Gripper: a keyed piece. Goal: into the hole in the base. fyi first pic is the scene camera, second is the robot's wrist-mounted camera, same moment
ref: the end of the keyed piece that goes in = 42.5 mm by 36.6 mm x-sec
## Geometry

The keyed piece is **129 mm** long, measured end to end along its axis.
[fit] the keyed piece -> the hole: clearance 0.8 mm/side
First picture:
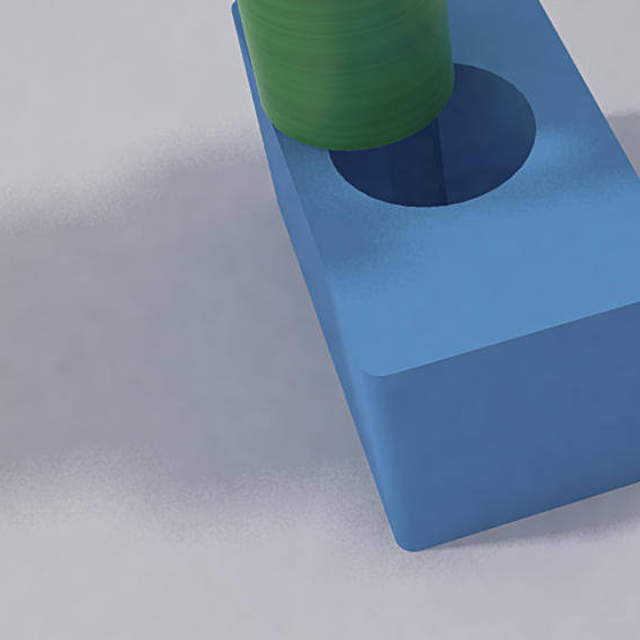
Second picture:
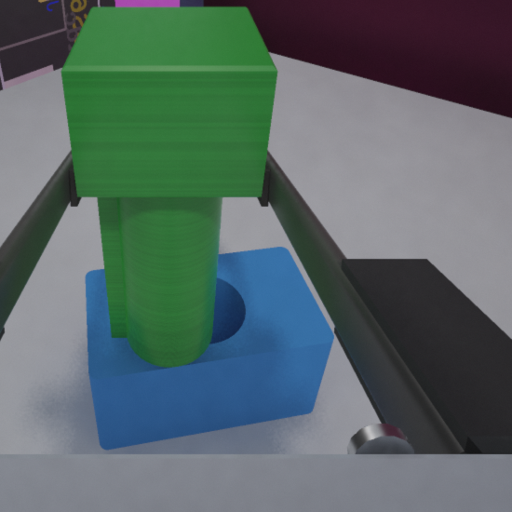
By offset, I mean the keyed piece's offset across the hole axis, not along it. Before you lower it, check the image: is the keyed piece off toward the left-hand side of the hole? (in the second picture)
Yes
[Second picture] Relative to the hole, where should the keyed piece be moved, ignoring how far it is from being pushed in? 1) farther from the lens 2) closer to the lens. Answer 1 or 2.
1
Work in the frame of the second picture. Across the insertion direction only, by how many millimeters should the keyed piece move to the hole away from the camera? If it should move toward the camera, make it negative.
+13 mm
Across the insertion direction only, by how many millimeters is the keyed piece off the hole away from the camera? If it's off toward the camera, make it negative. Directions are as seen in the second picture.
-13 mm
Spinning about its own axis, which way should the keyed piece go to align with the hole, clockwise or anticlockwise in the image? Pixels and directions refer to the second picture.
It should go anticlockwise.
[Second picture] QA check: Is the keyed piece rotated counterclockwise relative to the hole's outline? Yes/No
No
